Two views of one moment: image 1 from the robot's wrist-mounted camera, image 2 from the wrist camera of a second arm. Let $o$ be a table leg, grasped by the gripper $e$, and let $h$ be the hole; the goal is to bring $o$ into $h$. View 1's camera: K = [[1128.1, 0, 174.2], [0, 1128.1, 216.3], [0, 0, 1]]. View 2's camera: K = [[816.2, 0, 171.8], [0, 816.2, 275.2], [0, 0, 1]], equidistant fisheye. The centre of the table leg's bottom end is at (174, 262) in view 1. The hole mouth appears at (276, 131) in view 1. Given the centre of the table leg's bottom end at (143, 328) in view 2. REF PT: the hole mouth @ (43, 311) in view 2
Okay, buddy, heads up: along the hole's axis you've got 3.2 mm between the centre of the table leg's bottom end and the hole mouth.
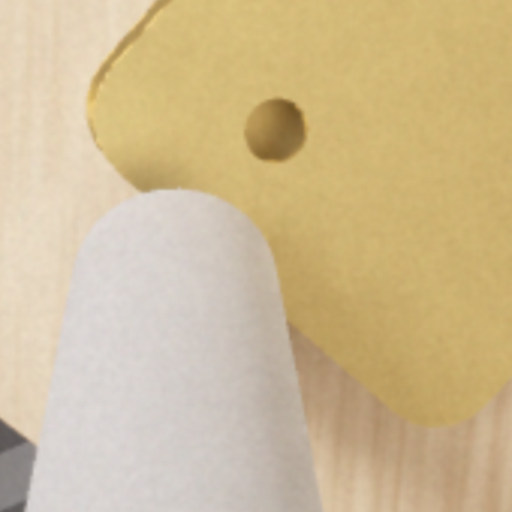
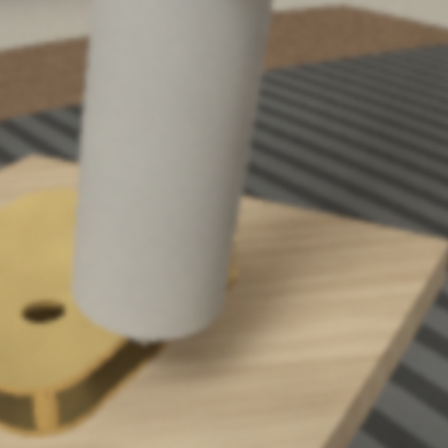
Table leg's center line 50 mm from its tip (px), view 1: (174, 397)
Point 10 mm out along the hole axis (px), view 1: (292, 139)
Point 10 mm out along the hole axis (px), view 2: (39, 275)
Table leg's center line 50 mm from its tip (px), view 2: (166, 131)
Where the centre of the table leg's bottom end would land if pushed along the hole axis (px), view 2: (143, 340)
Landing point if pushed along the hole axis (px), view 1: (171, 257)
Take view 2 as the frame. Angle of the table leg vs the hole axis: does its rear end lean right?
Yes
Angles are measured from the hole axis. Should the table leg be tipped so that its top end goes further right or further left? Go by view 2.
left
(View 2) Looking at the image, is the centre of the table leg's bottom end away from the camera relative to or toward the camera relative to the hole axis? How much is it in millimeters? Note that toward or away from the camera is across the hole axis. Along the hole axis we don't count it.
Toward, 16.8 mm
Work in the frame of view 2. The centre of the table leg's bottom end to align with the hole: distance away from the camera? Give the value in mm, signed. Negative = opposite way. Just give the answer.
16.8
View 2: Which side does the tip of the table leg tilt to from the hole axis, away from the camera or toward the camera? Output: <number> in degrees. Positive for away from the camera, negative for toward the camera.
10
